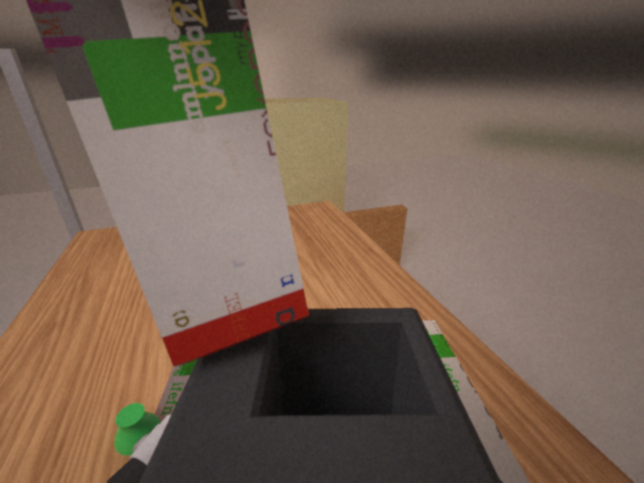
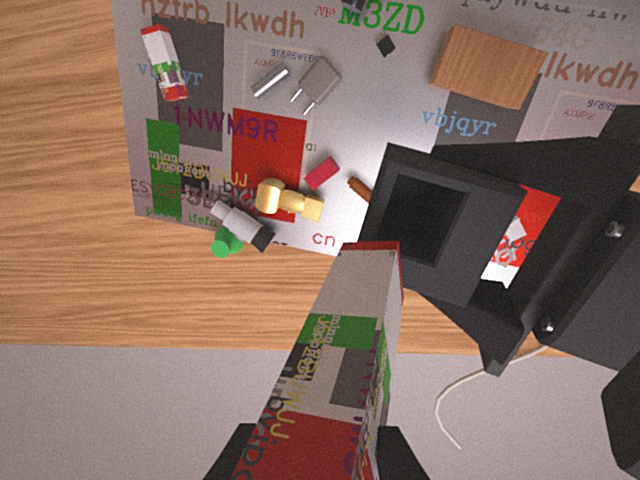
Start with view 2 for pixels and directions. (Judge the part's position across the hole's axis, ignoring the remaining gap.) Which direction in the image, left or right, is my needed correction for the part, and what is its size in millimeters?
Right, 12.6 mm

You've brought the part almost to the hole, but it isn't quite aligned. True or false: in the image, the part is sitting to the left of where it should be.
True

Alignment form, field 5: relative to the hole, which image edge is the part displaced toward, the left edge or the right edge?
Left edge

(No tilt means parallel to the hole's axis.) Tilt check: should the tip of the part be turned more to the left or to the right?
left

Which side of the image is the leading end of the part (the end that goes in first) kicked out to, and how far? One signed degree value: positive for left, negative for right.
-6°

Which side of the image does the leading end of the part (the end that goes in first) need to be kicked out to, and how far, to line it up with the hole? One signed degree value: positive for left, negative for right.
6°

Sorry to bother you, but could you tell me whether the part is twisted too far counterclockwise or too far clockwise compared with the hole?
Counterclockwise

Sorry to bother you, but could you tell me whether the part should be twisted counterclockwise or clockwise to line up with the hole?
Clockwise

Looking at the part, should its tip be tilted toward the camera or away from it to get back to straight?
away

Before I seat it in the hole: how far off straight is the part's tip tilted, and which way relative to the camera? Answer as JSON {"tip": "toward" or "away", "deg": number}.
{"tip": "toward", "deg": 8}

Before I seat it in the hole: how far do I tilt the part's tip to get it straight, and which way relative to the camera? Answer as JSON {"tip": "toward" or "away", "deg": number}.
{"tip": "away", "deg": 8}

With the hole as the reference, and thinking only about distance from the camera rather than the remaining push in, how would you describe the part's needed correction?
Closer to the camera

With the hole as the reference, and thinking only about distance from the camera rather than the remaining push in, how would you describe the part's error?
Further from the camera than the target

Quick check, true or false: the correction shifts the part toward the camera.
True
